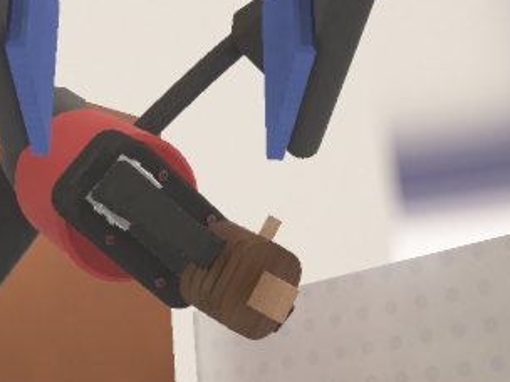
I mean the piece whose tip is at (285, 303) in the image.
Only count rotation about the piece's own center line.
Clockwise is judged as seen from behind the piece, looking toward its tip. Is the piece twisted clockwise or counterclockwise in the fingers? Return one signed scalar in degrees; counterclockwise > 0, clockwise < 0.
-11
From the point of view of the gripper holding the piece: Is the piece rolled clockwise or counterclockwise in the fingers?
clockwise
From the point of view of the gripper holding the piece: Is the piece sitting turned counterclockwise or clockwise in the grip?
clockwise
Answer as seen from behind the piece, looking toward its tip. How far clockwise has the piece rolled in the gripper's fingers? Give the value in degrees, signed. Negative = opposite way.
11
